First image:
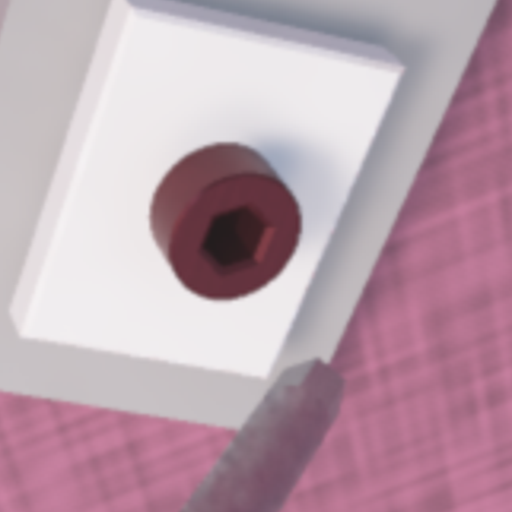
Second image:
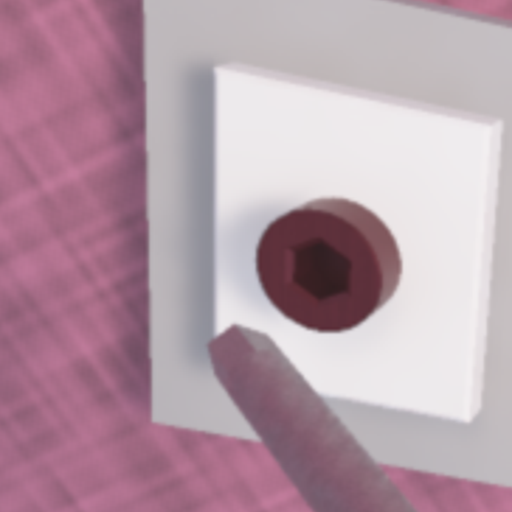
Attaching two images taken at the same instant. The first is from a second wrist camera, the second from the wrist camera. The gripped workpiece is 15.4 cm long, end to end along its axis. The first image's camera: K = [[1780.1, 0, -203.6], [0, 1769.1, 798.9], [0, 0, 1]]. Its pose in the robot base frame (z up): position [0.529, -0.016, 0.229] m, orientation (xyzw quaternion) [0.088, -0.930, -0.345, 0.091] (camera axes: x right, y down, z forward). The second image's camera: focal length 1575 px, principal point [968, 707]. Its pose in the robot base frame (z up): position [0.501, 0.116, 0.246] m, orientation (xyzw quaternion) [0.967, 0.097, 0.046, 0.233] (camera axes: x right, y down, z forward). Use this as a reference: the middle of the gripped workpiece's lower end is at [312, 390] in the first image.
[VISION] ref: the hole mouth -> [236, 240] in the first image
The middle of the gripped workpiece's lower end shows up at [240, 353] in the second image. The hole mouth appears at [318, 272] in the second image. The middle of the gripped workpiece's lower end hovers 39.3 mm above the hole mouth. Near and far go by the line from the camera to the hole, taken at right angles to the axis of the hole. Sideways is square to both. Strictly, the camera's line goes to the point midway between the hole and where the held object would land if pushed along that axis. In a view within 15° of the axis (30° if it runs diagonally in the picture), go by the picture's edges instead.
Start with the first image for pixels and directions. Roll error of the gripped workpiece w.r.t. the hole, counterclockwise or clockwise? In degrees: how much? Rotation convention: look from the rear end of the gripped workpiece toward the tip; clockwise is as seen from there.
counterclockwise, 12 degrees
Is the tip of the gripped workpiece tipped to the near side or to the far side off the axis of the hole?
far side
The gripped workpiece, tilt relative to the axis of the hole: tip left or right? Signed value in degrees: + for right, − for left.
19
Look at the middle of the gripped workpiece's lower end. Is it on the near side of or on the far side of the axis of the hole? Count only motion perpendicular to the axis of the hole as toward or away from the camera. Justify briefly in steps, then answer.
The first image: tip at [312, 390], hole at [236, 240]
The second image: tip at [240, 353], hole at [318, 272]
Let g be the gap along the axis, d the offset away from the first image's camera, and s the offset to the right in the first image
s ≈ -2.4 mm
In the first image it looks 17.4 mm out along the axis: 0.51 g + 0.86 d + 0.01 s = 17.4
In the second image it looks 2.5 mm across the axis (down is positive): -0.99 d + 0.17 s = 2.5
Solving: g = 39.1 mm, d = -2.9 mm
So: near side
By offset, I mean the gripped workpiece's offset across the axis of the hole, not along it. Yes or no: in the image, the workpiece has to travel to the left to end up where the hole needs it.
No
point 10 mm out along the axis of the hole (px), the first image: [261, 275]
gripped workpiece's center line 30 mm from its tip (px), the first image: [242, 493]
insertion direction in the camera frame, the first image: [-0.11, -0.66, 0.75]
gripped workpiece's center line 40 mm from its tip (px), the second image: [347, 490]
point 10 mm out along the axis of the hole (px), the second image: [293, 289]
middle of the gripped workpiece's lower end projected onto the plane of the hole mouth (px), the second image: [347, 278]
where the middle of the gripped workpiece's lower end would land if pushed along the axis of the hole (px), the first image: [207, 234]
